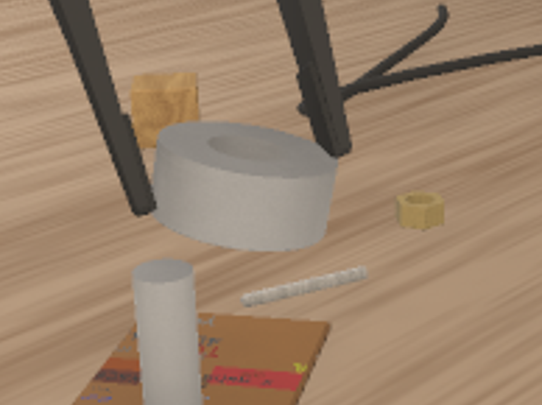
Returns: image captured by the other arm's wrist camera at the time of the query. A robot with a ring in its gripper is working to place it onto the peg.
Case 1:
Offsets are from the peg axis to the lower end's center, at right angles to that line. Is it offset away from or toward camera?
Away
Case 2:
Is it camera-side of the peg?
No.
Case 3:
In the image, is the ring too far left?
No
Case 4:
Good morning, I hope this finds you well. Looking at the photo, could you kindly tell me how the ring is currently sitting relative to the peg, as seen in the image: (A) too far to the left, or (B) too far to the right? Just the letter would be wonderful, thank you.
B
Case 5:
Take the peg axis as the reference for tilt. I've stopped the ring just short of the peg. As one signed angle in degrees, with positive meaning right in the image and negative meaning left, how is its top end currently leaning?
11°
